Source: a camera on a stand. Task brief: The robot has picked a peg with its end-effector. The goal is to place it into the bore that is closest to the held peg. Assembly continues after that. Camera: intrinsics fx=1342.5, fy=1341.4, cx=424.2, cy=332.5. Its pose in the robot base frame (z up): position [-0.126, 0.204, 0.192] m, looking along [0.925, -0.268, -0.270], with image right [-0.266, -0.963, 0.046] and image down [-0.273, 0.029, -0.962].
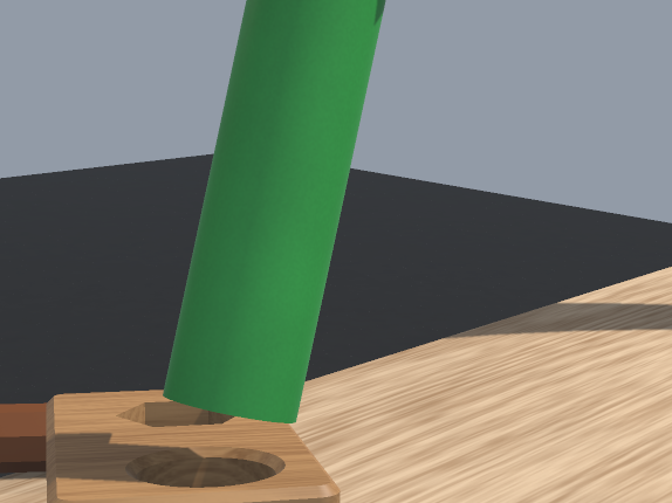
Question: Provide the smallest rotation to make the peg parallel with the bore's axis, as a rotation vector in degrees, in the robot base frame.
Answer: [-13, -5, 2]
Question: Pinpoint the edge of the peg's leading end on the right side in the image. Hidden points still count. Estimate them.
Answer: [295, 421]
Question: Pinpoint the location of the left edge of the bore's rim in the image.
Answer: [135, 467]
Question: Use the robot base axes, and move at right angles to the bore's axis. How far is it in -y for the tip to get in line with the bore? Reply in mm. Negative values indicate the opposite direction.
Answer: -5.1
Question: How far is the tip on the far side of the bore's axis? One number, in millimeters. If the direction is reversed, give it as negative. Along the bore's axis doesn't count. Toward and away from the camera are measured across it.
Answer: 0.4
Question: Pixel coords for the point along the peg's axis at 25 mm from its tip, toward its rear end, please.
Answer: [254, 291]
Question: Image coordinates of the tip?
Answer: [229, 408]
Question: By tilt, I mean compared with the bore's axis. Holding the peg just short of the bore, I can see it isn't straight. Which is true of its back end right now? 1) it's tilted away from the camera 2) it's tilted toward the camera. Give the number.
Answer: 1
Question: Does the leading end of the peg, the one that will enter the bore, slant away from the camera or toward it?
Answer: toward
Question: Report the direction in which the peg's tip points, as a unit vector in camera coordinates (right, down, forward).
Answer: [-0.21, 0.98, 0.01]
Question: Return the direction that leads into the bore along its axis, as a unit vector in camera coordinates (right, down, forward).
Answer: [-0.02, 0.99, 0.16]
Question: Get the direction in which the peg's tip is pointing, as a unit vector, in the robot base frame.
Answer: [-0.20, 0.23, -0.95]
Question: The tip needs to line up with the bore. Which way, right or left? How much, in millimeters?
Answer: 5.1 mm left
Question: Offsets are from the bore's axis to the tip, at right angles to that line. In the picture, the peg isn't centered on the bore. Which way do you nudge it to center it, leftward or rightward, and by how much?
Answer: Leftward, 5.1 mm
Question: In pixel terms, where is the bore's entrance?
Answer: [206, 465]
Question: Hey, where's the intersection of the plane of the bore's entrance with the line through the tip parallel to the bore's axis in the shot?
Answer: [230, 464]
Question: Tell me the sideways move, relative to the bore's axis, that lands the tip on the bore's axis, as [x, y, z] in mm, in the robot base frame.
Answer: [0.2, 5.1, 0.0]
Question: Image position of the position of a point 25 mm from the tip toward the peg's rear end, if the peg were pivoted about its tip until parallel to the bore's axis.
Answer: [228, 290]
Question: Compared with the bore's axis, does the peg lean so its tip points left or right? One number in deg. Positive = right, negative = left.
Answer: -12
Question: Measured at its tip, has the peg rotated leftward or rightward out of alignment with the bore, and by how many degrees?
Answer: Leftward, 12°
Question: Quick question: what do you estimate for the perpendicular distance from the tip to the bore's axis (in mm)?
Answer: 5.1
